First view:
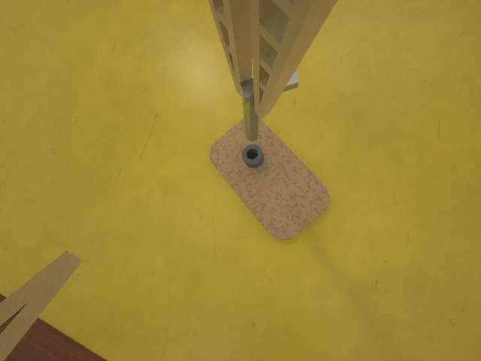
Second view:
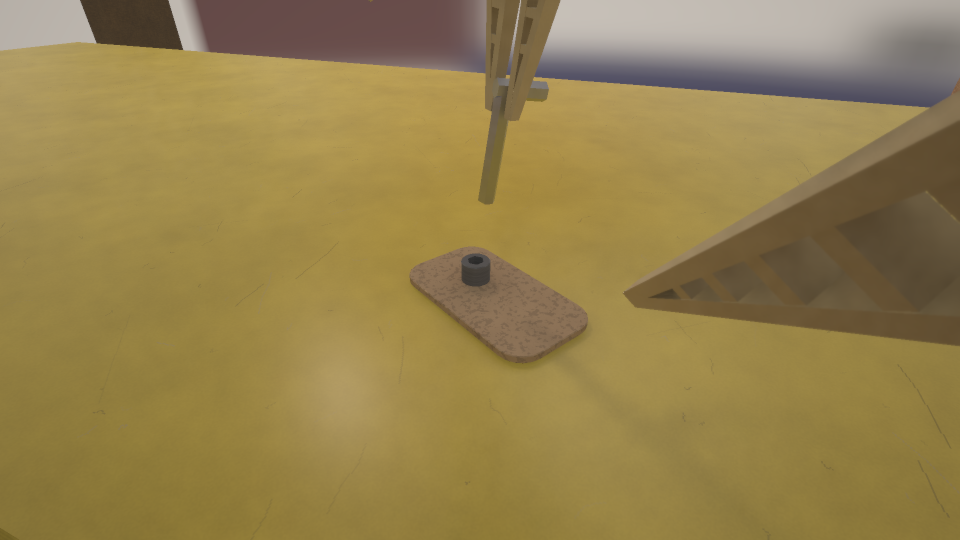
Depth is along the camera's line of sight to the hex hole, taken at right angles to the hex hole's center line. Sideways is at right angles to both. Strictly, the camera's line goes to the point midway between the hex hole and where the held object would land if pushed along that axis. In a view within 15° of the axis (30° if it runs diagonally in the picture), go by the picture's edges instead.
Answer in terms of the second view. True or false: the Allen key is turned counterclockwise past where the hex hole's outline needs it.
False

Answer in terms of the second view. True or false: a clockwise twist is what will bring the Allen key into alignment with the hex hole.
False

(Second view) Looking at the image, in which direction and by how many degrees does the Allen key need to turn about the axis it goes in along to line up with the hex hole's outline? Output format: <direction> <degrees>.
counterclockwise 22

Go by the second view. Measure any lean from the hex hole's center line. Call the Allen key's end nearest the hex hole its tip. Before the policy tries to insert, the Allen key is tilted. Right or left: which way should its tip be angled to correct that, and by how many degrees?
Right, 8 degrees

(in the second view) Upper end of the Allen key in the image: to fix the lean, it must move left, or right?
left

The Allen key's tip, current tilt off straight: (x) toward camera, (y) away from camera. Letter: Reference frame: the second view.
y

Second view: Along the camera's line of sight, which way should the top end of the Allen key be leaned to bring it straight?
Away from the camera

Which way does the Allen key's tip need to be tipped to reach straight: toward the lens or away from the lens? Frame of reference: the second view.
Toward the lens, by 2°.

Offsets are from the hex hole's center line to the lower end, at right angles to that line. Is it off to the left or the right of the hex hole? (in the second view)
right

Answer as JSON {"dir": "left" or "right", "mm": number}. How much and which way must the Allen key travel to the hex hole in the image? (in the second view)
{"dir": "left", "mm": 4.3}

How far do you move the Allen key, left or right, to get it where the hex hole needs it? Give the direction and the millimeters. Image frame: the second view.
4.3 mm left
